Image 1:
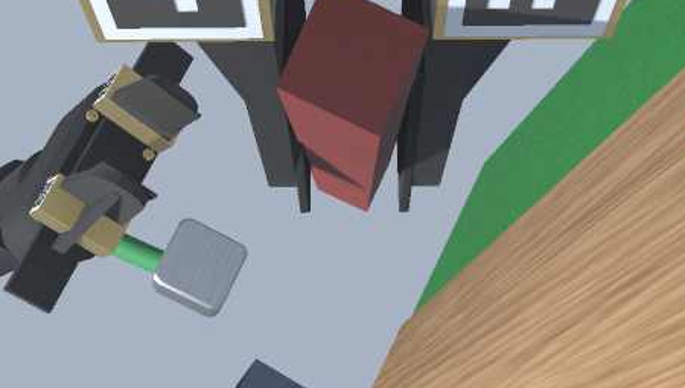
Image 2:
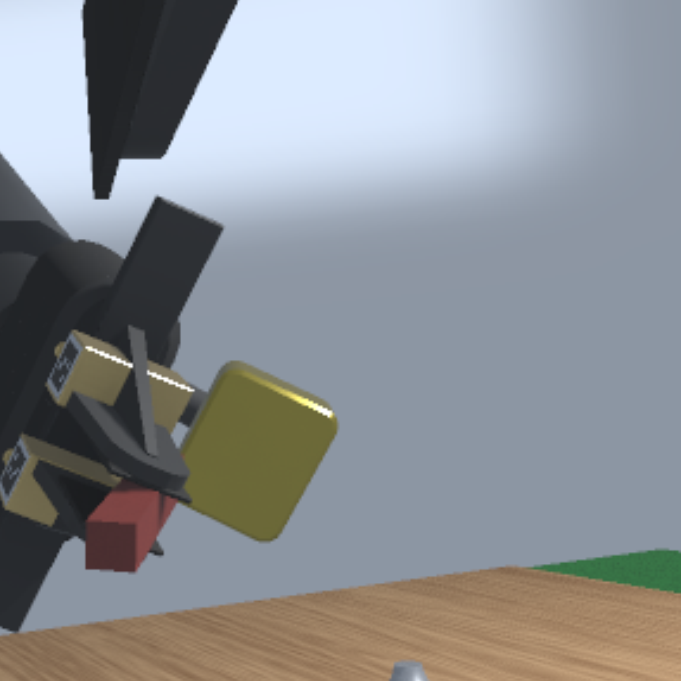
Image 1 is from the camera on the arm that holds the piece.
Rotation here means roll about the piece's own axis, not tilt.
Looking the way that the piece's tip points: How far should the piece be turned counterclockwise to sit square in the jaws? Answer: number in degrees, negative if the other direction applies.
+25.4

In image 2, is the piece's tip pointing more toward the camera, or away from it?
toward

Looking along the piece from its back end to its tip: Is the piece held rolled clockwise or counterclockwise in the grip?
clockwise
